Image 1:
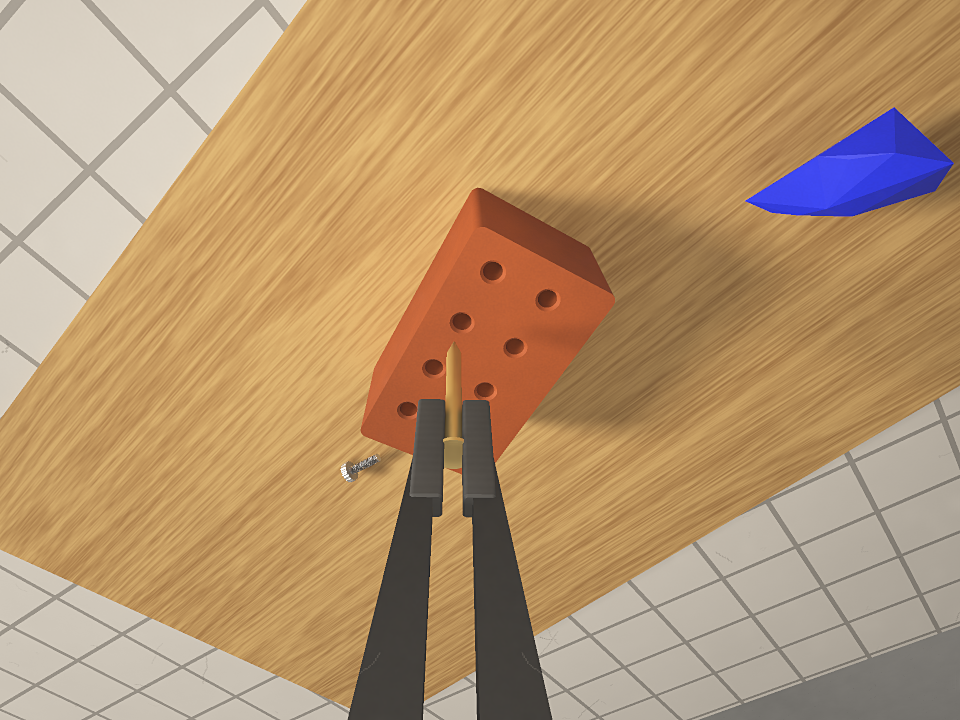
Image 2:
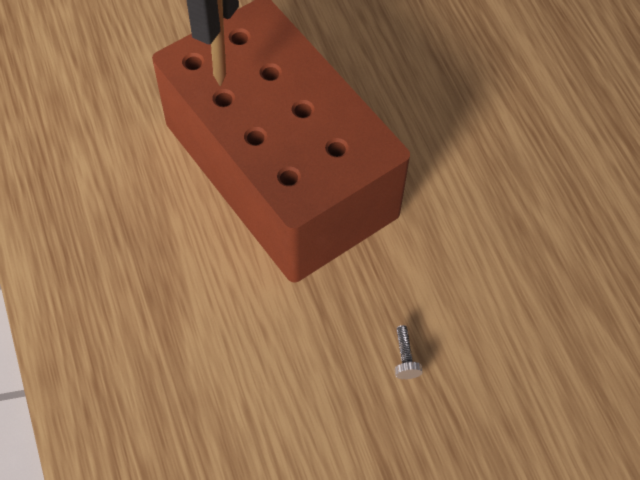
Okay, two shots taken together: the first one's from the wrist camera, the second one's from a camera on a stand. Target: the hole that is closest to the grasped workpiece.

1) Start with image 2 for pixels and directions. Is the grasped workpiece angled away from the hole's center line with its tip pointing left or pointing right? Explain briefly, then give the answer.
Tip at (220, 85)
20 mm back along its center line: (218, 48)
If it were straight, that would be at (215, 47)
The difference has a component of 2.2 px right
At about 3.04 px/mm, that's 2.2 / 3.04 = 0.7 mm
Its back end leans asin(0.7 / 20) = 2° that way, so its tip points left
Final answer: left

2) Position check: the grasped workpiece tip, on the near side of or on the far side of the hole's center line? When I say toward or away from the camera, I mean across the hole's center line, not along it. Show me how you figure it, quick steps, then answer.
Image 2: tip at (220, 85), hole at (223, 98)
Image 1: tip at (454, 342), hole at (462, 322)
Let g be the gap along the axis, d the offset away from image 2's camera, and s the offset to the right in image 2
s ≈ -0.6 mm
In image 2 it looks 4.5 mm out along the axis: 0.61 g + 0.8 d = 4.5
In image 1 it looks 6.1 mm out along the axis: 0.48 g - 0.48 d + 0.73 s = 6.1
Solving: g = 10.9 mm, d = -2.7 mm
Final answer: near side
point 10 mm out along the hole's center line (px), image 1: (462, 338)
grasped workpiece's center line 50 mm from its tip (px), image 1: (453, 453)
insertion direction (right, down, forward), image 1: [-0.03, -0.54, 0.84]
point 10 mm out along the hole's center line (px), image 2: (221, 80)
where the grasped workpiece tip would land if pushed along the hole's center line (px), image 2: (222, 104)
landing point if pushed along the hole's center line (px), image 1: (454, 325)
